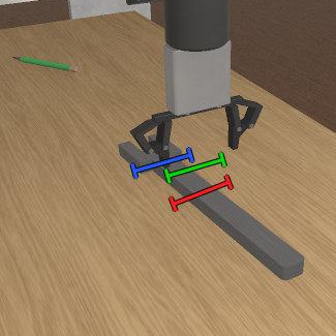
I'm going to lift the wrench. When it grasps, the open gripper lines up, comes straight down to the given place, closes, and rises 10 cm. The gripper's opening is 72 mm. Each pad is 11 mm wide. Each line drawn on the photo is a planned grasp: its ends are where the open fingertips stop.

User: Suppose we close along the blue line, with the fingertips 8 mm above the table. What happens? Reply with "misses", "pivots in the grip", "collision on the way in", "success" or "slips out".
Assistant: pivots in the grip
